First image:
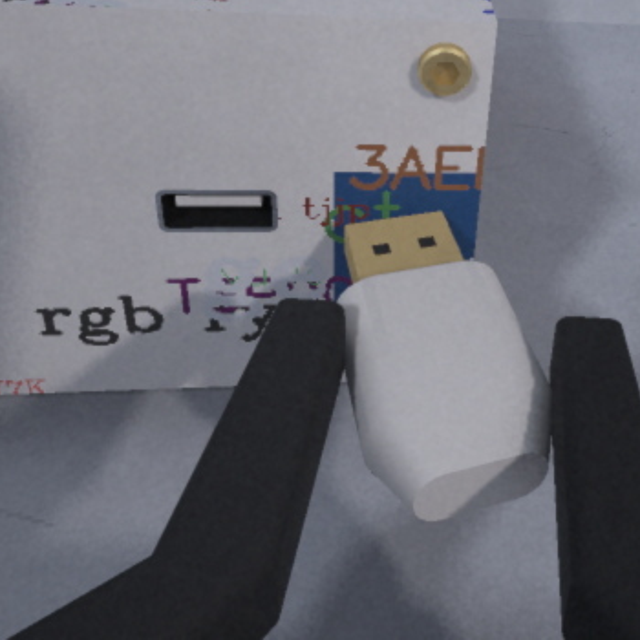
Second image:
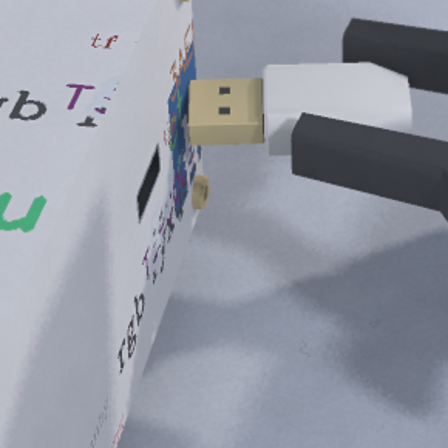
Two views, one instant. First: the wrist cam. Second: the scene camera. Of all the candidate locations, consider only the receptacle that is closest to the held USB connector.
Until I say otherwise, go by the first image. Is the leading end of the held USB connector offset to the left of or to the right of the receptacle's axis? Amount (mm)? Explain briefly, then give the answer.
Tip at (393, 231), receptacle at (218, 211)
Gap along the axis ≈ 1.3 mm
Pushed straight in, it lands at (393, 224)
Its miss has a component of 176.0 px to the right
Scale that way ≈ 8.51 px/mm
Offset = 176.0 / 8.51 = 20.7 mm
=> 20.7 mm right

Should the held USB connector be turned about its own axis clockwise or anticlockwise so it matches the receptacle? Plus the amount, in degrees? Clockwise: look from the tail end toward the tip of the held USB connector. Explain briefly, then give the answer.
Across its tip, its midline runs from (344, 238) to (441, 224)
Matched to the receptacle, that would run from (344, 238) to (441, 225)
So it's rolled about 1° anticlockwise
=> 1° clockwise
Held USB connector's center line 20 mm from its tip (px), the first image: (435, 350)
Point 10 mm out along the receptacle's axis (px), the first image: (199, 267)
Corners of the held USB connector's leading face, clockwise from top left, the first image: (343, 223), (442, 209), (440, 238), (344, 253)
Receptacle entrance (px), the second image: (148, 182)
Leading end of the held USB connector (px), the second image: (189, 112)
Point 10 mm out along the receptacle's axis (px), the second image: (214, 189)
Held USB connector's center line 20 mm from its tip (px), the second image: (313, 108)
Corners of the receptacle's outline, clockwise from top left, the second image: (157, 144), (159, 169), (139, 221), (136, 196)
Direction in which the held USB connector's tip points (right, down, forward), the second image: [-0.99, 0.03, -0.12]
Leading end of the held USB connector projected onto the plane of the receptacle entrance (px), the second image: (181, 111)
